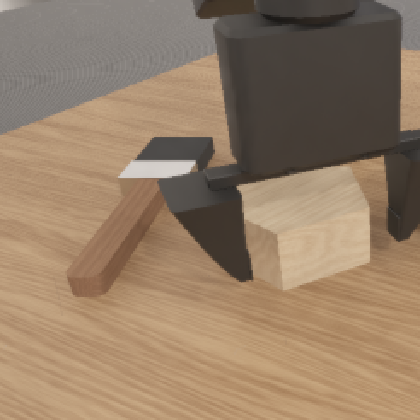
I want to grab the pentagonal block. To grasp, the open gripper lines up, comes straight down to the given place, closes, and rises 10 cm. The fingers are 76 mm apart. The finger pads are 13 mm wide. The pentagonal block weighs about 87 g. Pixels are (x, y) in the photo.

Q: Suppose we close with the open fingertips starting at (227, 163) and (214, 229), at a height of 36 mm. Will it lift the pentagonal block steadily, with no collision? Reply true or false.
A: false
